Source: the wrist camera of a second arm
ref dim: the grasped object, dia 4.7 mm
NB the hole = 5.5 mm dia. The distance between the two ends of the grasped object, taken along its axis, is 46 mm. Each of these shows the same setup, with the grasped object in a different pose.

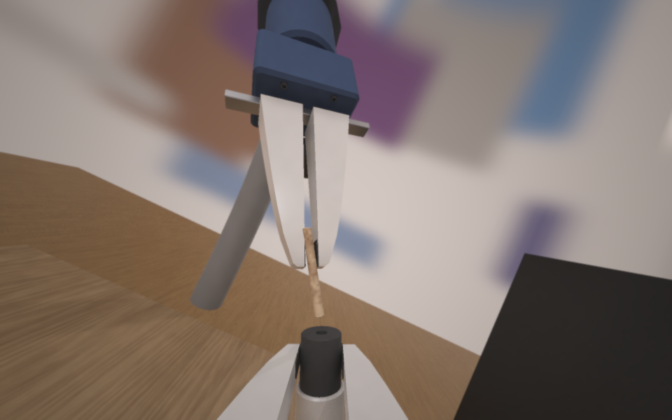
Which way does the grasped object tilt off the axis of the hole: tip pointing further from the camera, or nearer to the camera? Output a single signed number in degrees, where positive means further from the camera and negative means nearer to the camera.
3
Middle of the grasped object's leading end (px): (319, 316)
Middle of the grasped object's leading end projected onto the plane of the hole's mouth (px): (319, 329)

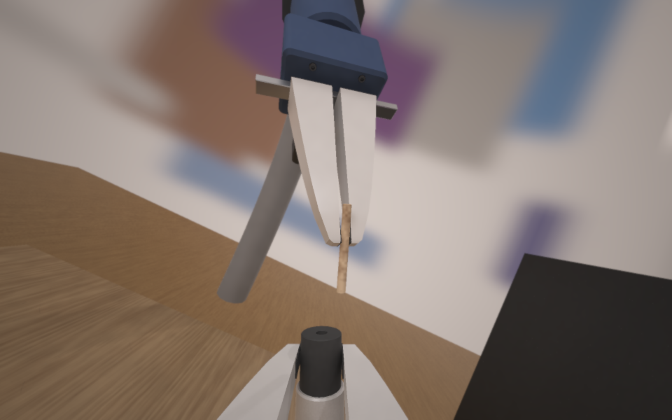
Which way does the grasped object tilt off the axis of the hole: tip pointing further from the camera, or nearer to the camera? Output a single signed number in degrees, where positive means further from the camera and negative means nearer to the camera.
9
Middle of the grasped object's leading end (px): (340, 292)
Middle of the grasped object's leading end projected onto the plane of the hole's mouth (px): (340, 330)

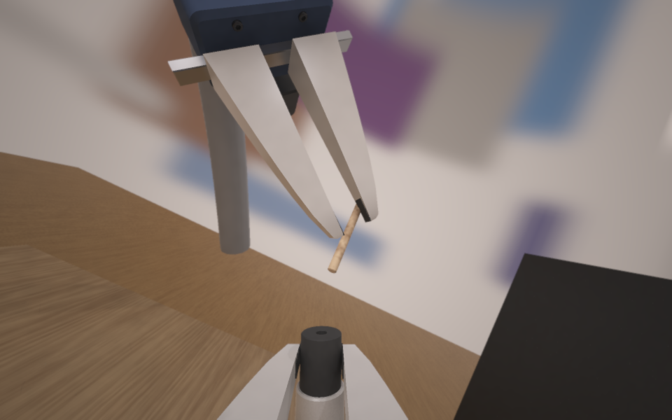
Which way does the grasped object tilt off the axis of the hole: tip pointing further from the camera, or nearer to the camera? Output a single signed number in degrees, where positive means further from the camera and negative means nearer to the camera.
-27
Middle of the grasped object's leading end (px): (331, 271)
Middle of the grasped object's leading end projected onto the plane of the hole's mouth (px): (330, 334)

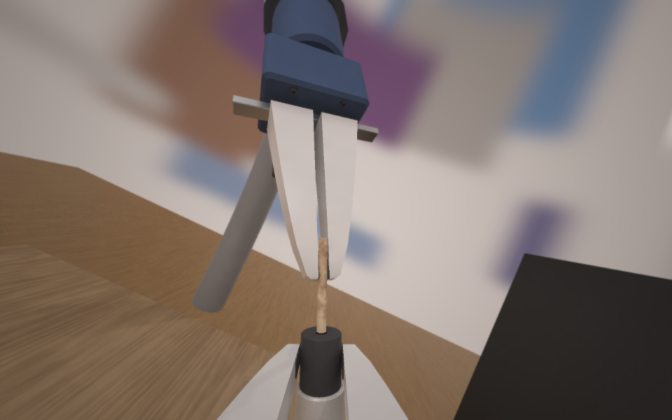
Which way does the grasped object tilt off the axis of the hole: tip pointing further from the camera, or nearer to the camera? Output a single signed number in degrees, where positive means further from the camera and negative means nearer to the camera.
0
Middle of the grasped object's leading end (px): (321, 332)
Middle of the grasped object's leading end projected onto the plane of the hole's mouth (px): (321, 332)

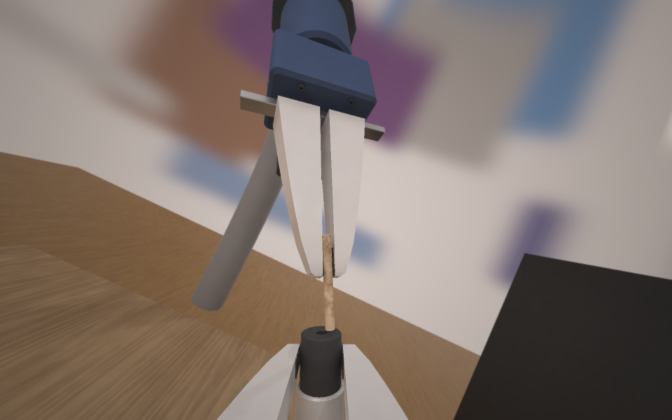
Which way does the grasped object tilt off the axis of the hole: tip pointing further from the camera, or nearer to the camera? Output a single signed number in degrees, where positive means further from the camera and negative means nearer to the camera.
1
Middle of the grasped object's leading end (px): (330, 329)
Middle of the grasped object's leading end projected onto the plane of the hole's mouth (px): (329, 333)

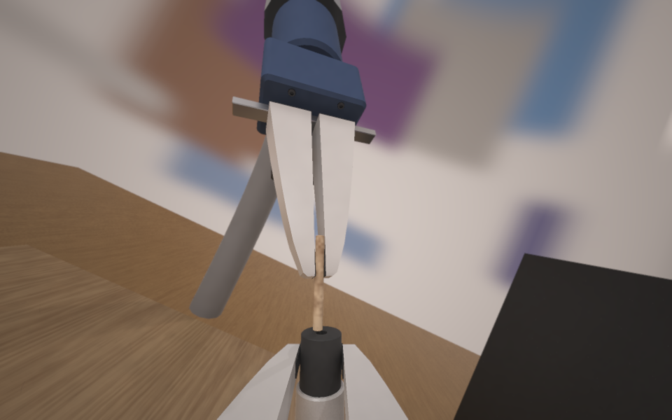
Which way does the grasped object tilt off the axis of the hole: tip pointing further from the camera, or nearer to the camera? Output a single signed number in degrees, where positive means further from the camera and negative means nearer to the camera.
-2
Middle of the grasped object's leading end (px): (317, 330)
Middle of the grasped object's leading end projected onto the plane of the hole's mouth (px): (317, 333)

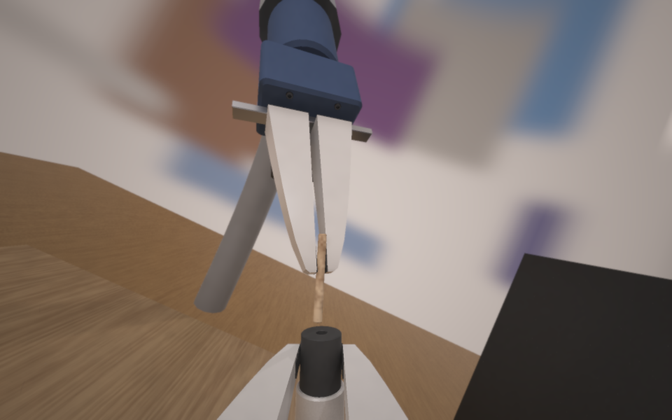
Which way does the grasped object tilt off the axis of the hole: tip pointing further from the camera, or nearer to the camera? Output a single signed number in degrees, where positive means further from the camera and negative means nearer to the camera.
0
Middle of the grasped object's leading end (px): (317, 321)
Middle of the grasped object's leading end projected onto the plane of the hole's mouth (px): (317, 327)

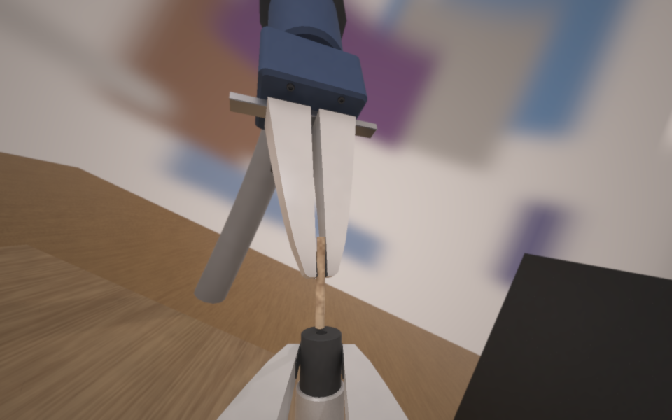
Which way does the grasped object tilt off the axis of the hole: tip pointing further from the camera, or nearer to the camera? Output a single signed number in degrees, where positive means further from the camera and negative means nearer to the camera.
2
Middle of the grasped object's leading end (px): (319, 327)
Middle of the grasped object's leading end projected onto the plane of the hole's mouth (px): (319, 329)
